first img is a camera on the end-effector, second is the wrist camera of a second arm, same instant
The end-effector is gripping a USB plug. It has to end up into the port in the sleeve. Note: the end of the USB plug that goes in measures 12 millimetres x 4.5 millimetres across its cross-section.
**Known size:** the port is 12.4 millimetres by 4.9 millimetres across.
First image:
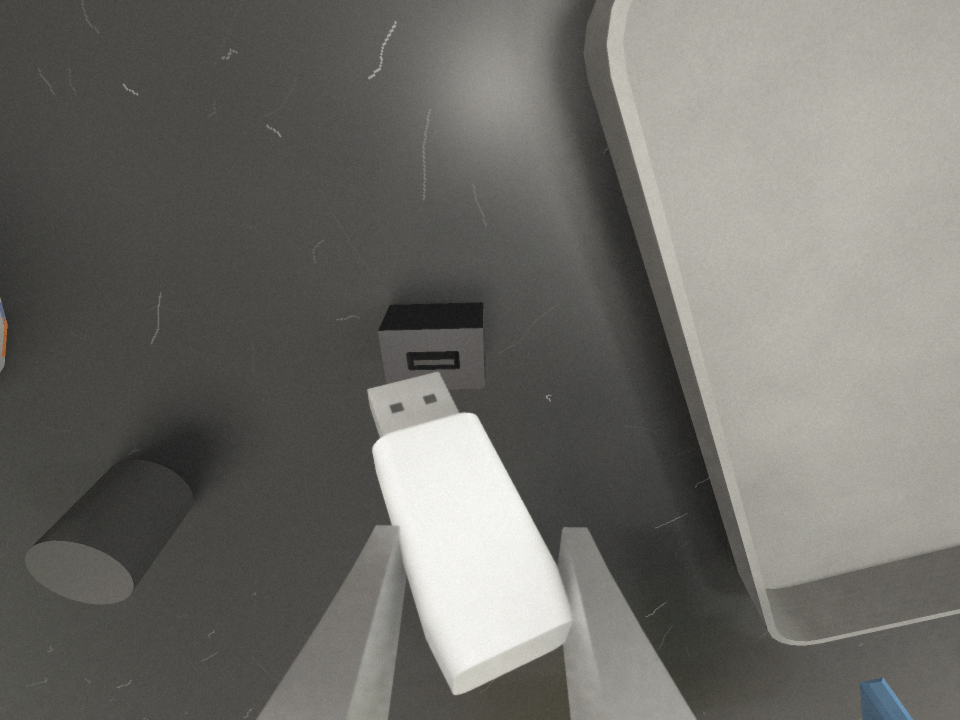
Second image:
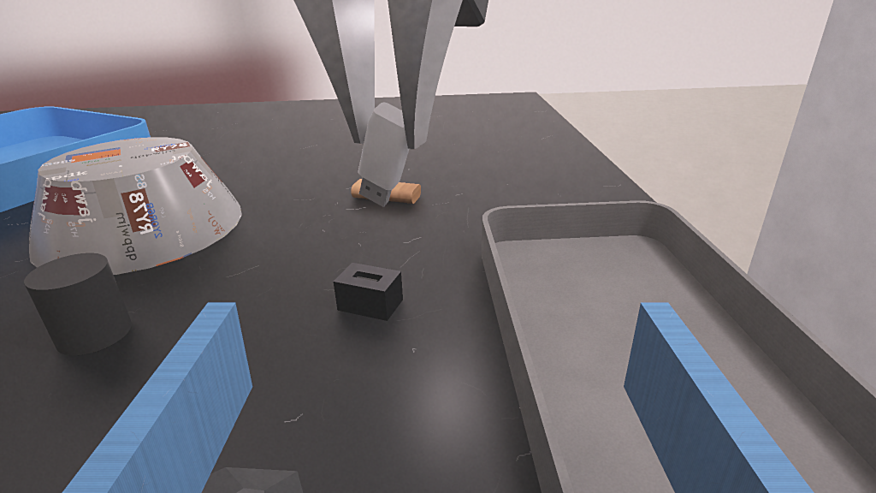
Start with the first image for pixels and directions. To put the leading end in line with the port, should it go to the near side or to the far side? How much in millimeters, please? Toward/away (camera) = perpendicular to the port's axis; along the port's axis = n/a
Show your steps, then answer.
The first image: leading end at (404, 388), port at (433, 360)
The second image: leading end at (373, 197), port at (367, 276)
Let g be the gap along the axis, d the offset away from the first image's camera, and s the offset to the right in the first image
s ≈ -4.2 mm
In the first image it looks 5.5 mm out along the axis: 0.51 g + 0.86 d + 0.03 s = 5.5
In the second image it looks 32.1 mm out along the axis: 0.85 g - 0.35 d - 0.38 s = 32.1
Solving: g = 31.0 mm, d = -11.8 mm
Answer: Far side, 11.8 mm

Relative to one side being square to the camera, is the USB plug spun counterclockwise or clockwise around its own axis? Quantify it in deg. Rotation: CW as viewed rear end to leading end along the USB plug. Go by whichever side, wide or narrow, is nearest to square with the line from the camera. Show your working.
Across its leading end, its midline runs from (368, 398) to (438, 380)
Square to the camera, that would run from (369, 402) to (438, 375)
So it's rolled about 12° clockwise
Answer: Clockwise, 12°

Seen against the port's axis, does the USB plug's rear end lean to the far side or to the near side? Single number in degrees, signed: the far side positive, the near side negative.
6

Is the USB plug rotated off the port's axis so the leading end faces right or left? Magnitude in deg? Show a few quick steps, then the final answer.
Leading end at (404, 388)
30 mm back along its center line: (471, 552)
If it were straight, that would be at (362, 538)
The difference has a component of 112.2 px right
At about 8.56 px/mm, that's 112.2 / 8.56 = 13.1 mm
Its rear end leans asin(13.1 / 30) = 26° that way, so its leading end points left
Answer: Left, 26°
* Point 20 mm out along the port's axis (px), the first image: (423, 411)
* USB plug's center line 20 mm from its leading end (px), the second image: (382, 161)
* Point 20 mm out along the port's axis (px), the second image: (363, 234)
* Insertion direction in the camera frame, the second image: [0.02, 0.88, 0.48]
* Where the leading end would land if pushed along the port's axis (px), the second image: (379, 261)
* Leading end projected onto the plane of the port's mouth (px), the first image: (425, 312)

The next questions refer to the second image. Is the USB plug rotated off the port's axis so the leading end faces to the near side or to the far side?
Far side

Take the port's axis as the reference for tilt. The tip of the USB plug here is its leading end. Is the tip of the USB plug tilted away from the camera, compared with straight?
Yes

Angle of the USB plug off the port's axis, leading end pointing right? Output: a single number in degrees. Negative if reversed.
-13

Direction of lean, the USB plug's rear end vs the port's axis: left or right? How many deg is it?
Right, 13°
